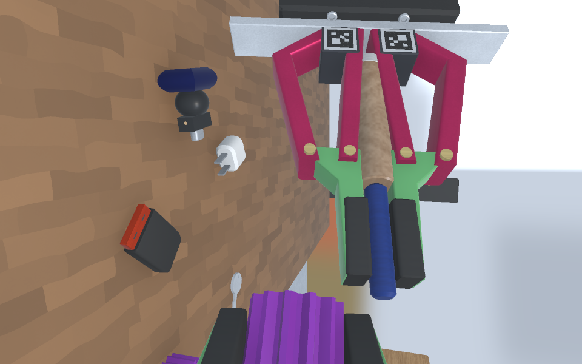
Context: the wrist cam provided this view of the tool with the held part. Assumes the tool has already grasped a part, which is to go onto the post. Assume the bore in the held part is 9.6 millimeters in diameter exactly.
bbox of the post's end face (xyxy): [374, 296, 392, 300]
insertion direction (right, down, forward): [0.05, -0.87, 0.48]
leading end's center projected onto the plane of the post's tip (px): (297,294)
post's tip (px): (383,298)
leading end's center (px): (297,301)
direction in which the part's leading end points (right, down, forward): [0.08, -0.86, 0.50]
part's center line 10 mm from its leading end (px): (294,335)

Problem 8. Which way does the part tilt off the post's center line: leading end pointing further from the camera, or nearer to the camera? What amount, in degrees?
1° further
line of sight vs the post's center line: 79°
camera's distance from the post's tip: 12.2 cm

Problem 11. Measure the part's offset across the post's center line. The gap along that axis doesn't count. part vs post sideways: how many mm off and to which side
27.6 mm, left

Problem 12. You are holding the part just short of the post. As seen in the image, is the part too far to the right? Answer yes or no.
No
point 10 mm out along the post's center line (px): (386,331)
